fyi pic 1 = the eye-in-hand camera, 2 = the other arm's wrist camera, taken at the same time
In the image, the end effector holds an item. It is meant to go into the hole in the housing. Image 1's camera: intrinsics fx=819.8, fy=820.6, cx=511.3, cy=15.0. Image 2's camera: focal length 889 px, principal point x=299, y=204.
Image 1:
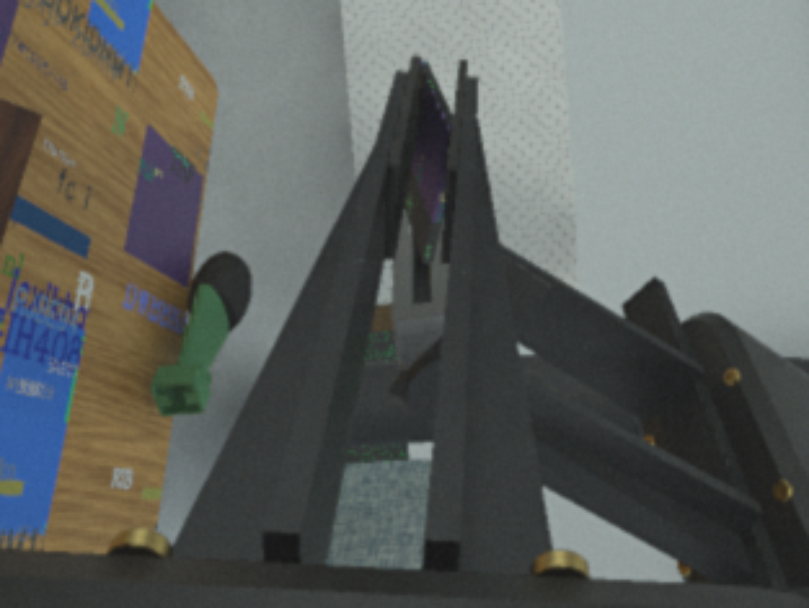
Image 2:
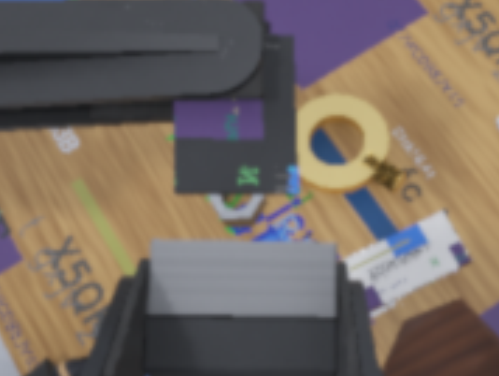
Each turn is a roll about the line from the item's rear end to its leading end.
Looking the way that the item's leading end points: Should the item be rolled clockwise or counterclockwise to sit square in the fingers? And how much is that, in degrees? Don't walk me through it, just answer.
19.3° clockwise

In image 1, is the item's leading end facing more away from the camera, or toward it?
Away

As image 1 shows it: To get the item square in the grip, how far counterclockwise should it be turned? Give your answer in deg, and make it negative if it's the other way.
-19.3

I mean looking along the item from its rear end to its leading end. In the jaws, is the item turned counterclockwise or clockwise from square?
Counterclockwise
